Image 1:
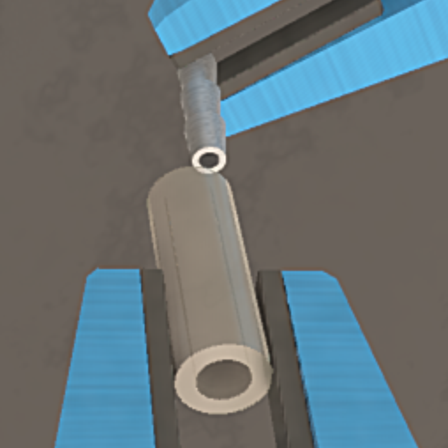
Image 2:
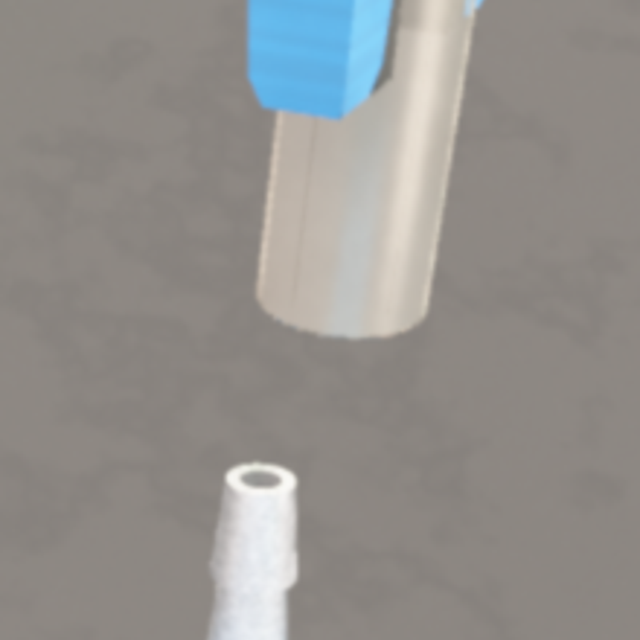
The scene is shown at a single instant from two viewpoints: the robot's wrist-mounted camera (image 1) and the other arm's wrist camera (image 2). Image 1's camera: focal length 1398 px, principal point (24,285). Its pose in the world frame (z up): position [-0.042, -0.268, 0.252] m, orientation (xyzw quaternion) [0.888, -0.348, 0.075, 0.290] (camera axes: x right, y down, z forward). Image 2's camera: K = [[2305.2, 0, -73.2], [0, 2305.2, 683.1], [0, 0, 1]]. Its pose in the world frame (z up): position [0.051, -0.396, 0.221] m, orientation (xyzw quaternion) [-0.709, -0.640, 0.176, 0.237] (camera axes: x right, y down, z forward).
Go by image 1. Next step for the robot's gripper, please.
Tilt the gripped tube's rear end 2 degrees to the left and 2 degrees away from the viewer, pivoting on its leading end. Move the gripped tube 2.7 mm to the right and 3.1 mm away from the viewer. Then slide it straight on.
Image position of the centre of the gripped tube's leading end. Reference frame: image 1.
(189,198)
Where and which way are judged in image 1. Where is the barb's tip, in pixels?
(209,160)
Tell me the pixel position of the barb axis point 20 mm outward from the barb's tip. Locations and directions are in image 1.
(226,283)
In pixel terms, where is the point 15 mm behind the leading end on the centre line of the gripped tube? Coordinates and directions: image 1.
(206,291)
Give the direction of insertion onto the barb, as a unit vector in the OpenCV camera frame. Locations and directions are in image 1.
[0.01, -0.70, 0.72]
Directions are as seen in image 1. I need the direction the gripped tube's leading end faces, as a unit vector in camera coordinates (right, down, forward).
[-0.03, -0.66, 0.75]
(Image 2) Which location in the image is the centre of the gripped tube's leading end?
(340,305)
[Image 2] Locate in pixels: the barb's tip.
(260,479)
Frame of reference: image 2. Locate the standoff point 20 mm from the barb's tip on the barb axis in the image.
(290,128)
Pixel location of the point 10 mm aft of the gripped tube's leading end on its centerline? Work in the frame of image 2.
(365,127)
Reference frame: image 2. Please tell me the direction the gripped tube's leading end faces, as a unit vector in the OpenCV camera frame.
[-0.03, 0.82, 0.56]
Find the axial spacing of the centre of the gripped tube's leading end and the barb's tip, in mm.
9.7
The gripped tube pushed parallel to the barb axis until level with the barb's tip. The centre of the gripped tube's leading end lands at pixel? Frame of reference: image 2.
(324,466)
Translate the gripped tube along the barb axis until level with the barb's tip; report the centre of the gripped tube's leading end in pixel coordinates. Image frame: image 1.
(182,142)
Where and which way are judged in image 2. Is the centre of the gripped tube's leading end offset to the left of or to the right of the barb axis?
right
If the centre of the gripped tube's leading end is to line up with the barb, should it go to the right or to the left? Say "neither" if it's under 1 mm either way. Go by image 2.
left
